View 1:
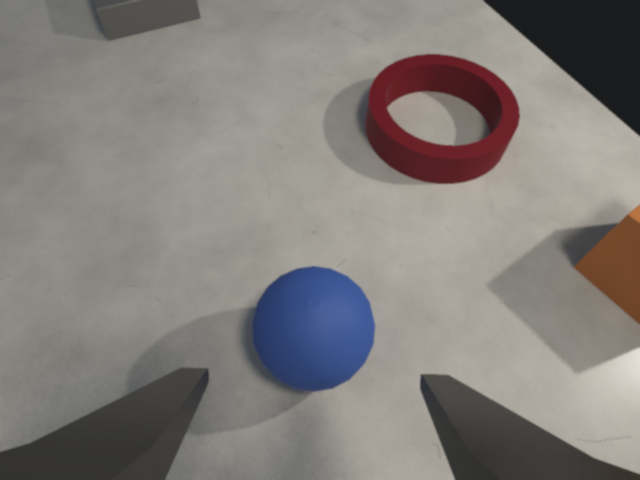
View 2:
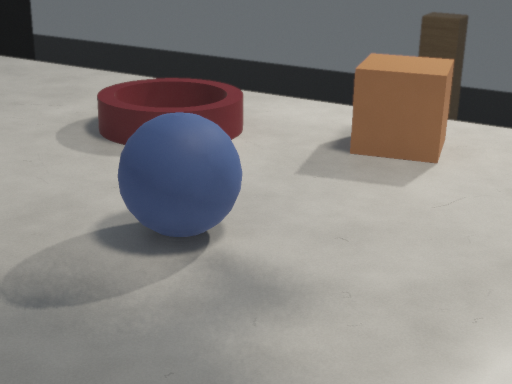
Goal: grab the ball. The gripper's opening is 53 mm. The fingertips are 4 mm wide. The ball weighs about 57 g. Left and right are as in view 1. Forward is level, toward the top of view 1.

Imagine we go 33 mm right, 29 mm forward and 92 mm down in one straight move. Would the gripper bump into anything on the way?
Yes
